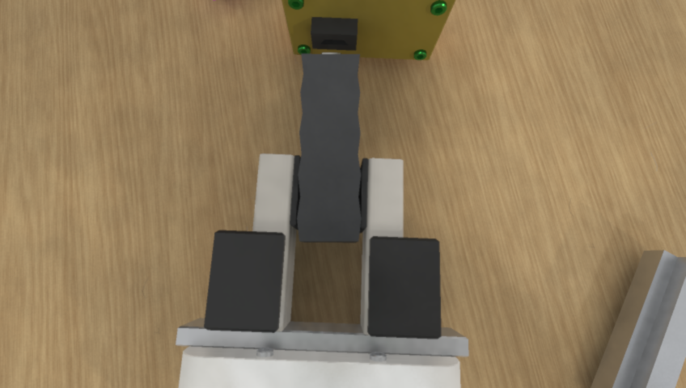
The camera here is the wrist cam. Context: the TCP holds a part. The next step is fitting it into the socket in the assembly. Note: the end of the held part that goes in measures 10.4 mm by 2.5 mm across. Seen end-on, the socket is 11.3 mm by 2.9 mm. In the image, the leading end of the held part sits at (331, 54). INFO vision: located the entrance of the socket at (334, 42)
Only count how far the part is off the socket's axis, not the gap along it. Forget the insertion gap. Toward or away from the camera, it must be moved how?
Toward the camera
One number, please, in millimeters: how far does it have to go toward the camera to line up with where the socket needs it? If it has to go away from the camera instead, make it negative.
+1.0 mm
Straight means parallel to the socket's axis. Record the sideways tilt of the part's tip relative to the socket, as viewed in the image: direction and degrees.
Left, 2°
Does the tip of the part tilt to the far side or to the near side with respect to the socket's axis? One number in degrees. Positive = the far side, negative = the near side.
-2
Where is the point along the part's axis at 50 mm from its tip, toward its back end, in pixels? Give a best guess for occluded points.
(330, 178)
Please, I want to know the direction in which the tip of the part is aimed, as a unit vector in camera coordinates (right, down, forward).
[0.00, -0.99, 0.17]
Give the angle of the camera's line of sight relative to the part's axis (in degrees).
57°
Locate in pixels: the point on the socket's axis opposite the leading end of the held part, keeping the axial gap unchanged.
(333, 53)
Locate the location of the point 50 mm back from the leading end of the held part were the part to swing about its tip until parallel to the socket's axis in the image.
(325, 177)
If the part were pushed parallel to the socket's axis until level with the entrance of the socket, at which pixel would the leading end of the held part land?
(331, 43)
